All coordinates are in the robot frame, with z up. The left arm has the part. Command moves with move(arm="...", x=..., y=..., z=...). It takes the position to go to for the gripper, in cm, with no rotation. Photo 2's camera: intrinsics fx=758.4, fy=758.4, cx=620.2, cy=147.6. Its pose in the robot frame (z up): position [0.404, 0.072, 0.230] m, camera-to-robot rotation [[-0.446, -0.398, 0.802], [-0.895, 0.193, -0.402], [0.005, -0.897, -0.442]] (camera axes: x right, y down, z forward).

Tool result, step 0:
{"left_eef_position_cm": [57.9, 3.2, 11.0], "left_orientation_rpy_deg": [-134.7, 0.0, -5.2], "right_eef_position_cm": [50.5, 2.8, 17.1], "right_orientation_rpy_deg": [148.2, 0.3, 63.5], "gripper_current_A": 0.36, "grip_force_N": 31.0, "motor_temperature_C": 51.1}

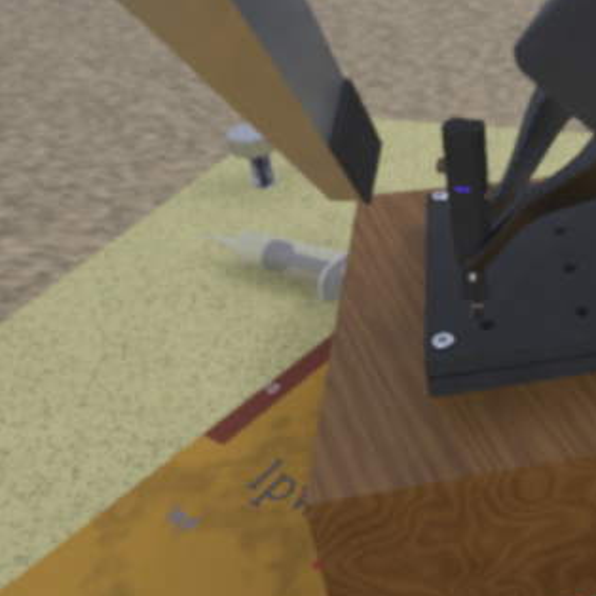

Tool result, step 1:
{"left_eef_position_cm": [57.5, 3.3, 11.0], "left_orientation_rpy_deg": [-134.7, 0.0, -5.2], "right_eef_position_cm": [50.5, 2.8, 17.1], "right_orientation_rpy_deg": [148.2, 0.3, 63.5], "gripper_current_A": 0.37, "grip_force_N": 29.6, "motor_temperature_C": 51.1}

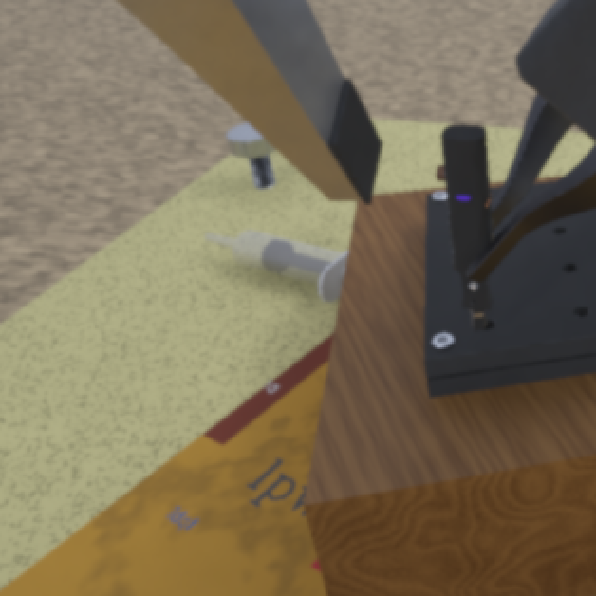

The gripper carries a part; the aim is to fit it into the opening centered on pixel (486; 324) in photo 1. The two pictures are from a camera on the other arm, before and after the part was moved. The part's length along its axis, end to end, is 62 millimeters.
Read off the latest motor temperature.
51.1 C
